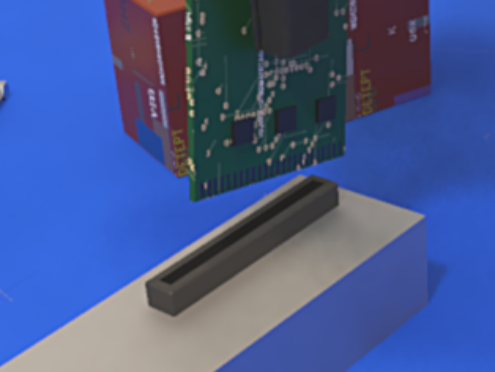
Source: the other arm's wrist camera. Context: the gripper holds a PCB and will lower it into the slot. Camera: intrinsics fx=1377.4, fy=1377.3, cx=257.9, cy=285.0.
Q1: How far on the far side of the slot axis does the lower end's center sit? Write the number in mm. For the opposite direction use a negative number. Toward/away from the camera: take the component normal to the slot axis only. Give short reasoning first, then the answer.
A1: Lower end at (271, 177), slot at (245, 229)
Gap along the axis ≈ 11.2 mm
Pushed straight in, it lands at (275, 221)
Its miss has a component of 5.1 px further from the camera
Scale that way ≈ 2.23 px/mm
Offset = 5.1 / 2.23 = 2.3 mm
Final answer: +2.3

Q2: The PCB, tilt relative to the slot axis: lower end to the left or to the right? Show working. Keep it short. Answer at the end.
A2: Lower end at (271, 177)
20 mm back along its center line: (271, 87)
If it were straight, that would be at (263, 94)
The difference has a component of 8.8 px to the right
At about 4.67 px/mm, that's 8.8 / 4.67 = 1.9 mm
Its rear end leans asin(1.9 / 20) = 5° that way, so its lower end points to the left
Final answer: left

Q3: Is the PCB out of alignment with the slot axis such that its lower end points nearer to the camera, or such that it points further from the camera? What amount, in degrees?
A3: nearer, 12 degrees

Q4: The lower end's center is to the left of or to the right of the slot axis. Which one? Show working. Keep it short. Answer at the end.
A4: Lower end at (271, 177), slot at (245, 229)
Gap along the axis ≈ 11.2 mm
Pushed straight in, it lands at (275, 221)
Its miss has a component of 30.2 px to the right
Scale that way ≈ 4.46 px/mm
Offset = 30.2 / 4.46 = 6.8 mm
Final answer: right
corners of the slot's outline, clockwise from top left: (158, 280), (313, 179), (325, 183), (170, 285)
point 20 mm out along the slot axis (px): (237, 149)
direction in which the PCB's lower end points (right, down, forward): [0.00, 0.94, 0.34]
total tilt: 13 degrees
